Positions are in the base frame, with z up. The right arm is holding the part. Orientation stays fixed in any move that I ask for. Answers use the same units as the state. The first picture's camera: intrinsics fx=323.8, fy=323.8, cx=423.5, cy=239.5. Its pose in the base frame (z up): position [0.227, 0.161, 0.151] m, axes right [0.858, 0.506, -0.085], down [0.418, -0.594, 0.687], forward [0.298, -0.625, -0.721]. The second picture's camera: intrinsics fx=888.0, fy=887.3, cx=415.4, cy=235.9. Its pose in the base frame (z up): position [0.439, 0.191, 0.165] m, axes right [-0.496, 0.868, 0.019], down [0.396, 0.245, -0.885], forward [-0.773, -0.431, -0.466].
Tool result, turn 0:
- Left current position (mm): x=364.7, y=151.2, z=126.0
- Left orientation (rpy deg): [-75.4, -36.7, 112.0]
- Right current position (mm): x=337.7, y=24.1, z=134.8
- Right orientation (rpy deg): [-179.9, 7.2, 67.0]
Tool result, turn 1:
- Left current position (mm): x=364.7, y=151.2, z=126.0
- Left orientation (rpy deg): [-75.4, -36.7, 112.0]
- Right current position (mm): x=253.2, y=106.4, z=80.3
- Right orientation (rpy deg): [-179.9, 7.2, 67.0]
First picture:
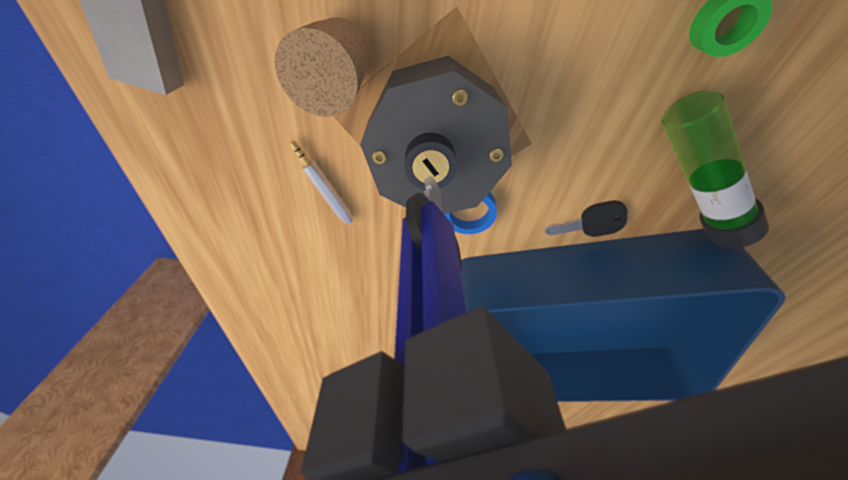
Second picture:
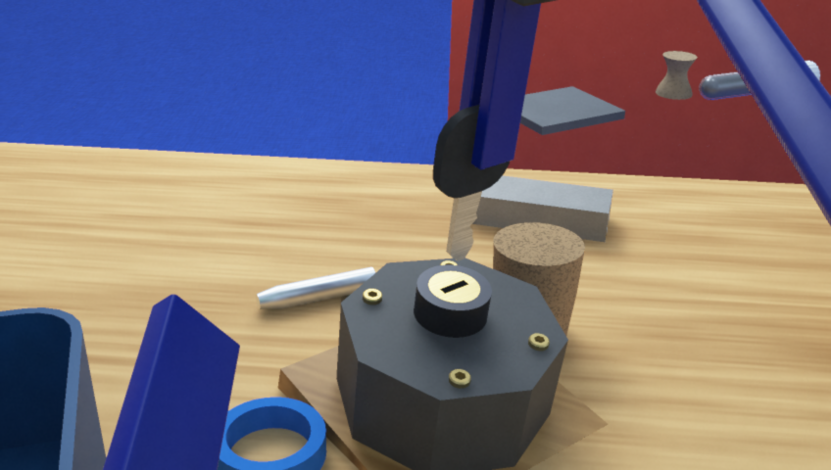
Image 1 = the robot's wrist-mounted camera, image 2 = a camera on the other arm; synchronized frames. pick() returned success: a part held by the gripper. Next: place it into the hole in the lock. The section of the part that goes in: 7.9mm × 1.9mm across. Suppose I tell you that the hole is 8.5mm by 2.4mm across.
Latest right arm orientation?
[-179.9, 7.2, 67.0]

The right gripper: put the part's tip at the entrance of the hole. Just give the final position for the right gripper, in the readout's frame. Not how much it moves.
x=252.7, y=105.3, z=71.0

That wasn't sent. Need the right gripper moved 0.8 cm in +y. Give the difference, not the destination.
x=0.0, y=8.0, z=0.0
